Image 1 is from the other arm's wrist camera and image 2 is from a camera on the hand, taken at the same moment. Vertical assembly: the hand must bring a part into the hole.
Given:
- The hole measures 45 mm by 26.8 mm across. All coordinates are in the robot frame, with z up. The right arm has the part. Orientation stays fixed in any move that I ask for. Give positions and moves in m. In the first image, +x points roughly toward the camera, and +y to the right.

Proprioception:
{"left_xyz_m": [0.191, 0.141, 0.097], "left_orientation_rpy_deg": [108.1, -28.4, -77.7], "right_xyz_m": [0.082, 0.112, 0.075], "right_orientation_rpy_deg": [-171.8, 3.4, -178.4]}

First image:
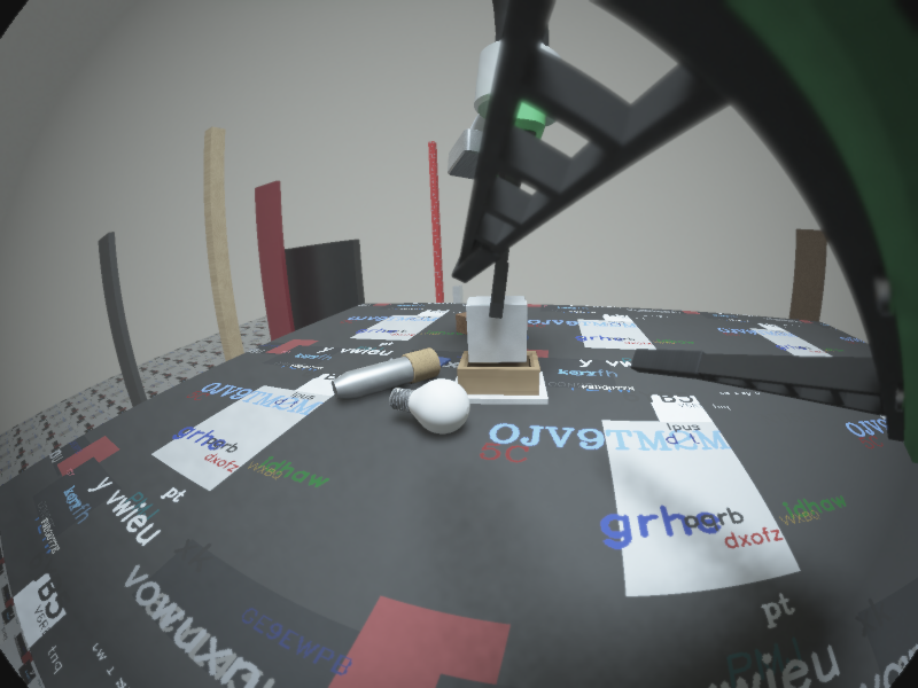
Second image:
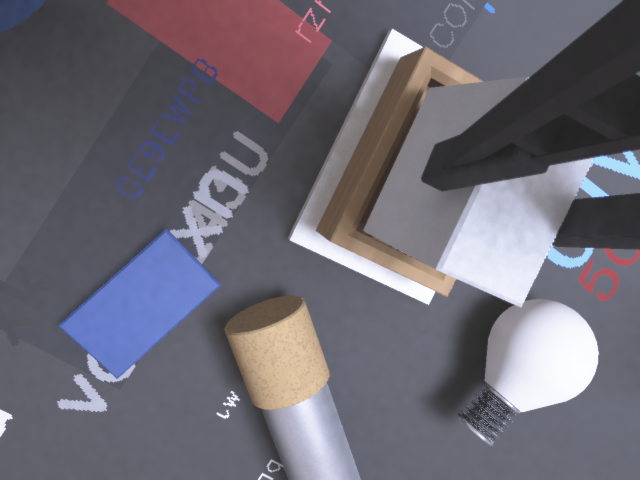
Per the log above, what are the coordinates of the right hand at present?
[0.082, 0.112, 0.075]
